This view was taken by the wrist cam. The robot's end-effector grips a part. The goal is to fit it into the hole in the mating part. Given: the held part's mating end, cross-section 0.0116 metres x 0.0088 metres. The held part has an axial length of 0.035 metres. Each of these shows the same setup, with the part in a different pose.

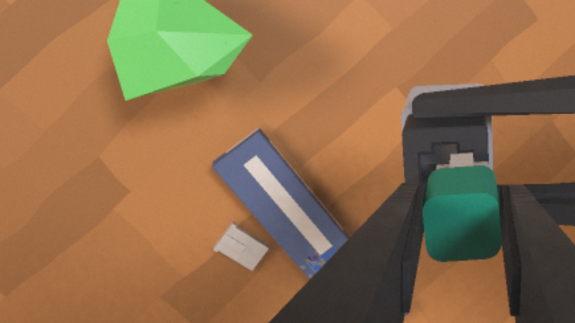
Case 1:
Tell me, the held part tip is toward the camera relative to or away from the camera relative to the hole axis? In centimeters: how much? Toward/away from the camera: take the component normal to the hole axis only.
toward, 0.01 cm
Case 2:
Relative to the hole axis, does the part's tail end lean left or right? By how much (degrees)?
left, 0.6°

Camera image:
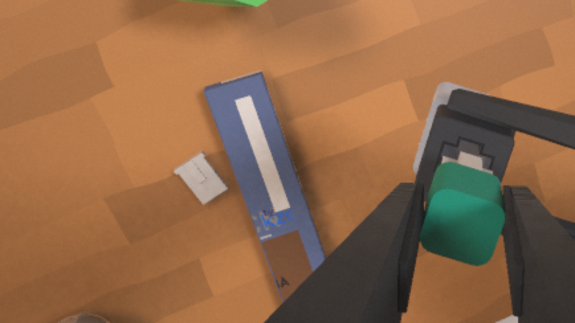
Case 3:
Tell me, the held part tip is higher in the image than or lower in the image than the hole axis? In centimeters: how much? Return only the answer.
0.00 cm
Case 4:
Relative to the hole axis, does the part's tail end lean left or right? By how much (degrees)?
0.0°

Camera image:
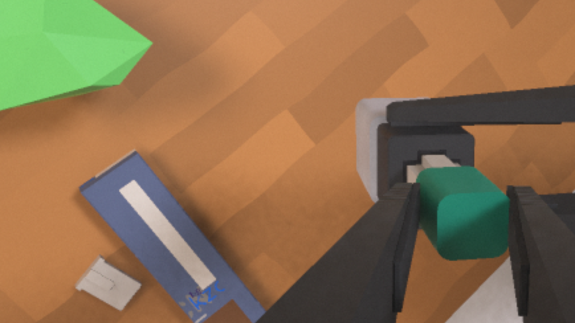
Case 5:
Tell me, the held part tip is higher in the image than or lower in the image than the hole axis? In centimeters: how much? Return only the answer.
0.00 cm
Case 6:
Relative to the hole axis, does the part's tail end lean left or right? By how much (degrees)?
right, 0.1°

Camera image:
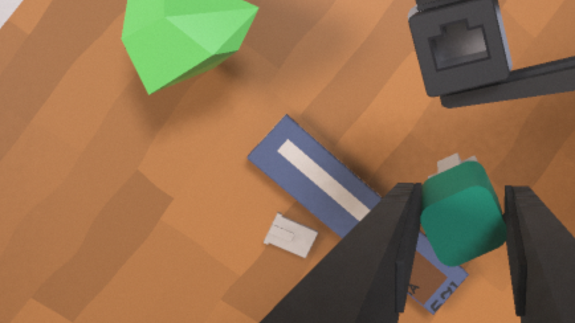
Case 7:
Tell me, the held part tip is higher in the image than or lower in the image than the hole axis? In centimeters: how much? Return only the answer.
lower, 2.83 cm
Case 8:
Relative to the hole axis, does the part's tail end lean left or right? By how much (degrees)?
right, 2.9°

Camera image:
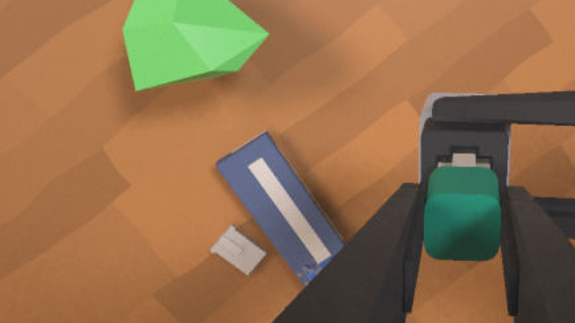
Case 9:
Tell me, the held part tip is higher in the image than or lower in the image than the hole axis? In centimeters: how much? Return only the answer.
0.00 cm
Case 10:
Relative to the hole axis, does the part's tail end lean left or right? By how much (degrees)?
0.0°

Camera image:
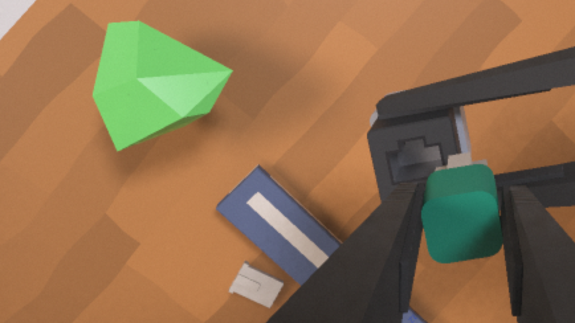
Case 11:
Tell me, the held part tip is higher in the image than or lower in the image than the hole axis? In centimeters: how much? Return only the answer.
lower, 0.17 cm
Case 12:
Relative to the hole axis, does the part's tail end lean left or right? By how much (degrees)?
0.0°

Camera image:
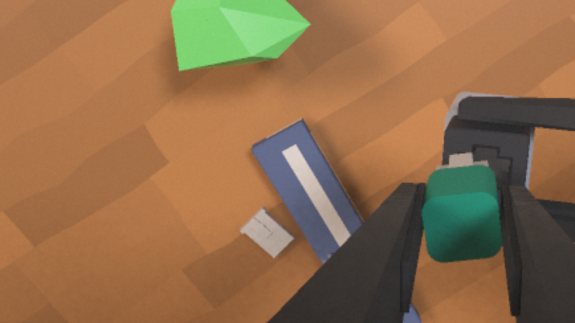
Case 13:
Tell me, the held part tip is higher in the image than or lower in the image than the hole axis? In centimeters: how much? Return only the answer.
higher, 0.06 cm
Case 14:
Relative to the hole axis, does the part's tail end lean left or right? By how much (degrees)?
right, 3.9°

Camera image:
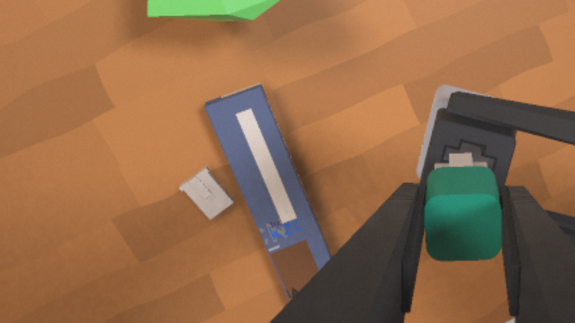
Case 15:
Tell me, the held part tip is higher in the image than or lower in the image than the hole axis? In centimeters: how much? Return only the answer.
higher, 0.07 cm
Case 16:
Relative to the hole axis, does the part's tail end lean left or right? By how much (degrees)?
right, 0.8°
